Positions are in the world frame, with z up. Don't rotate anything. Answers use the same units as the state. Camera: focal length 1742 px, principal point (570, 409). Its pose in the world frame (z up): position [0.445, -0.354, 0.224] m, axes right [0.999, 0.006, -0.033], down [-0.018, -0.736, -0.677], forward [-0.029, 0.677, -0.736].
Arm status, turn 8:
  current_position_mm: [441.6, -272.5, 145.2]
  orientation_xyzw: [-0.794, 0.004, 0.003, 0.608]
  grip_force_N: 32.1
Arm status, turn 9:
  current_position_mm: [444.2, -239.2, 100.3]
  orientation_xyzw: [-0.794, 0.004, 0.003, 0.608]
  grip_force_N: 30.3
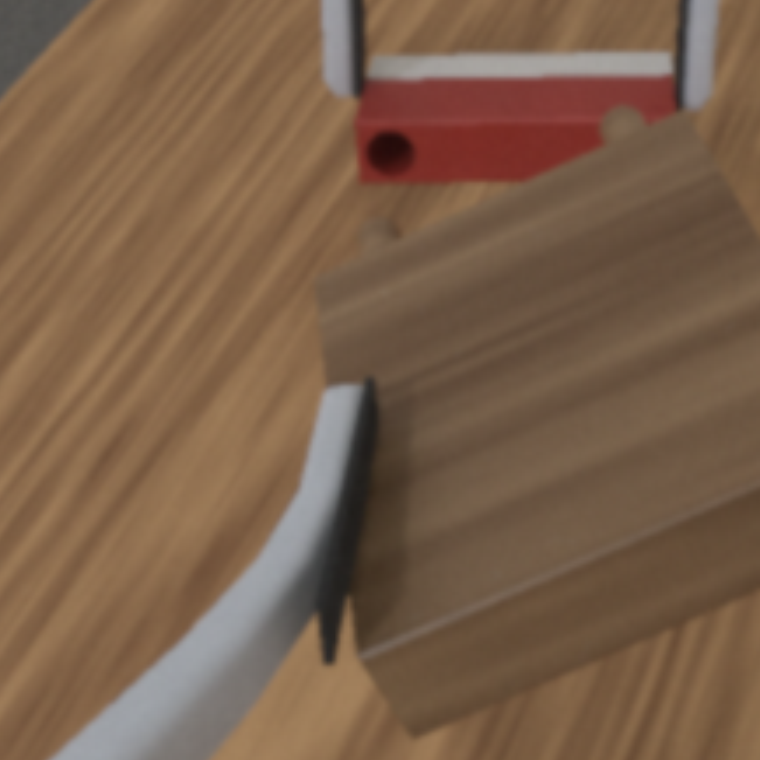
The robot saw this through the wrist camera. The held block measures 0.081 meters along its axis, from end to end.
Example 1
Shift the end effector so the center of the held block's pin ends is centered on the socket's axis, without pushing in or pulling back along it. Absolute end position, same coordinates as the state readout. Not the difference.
[445.6, -239.8, 98.2]
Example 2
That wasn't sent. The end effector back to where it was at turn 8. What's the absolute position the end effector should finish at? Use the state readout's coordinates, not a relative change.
[441.6, -272.5, 145.2]
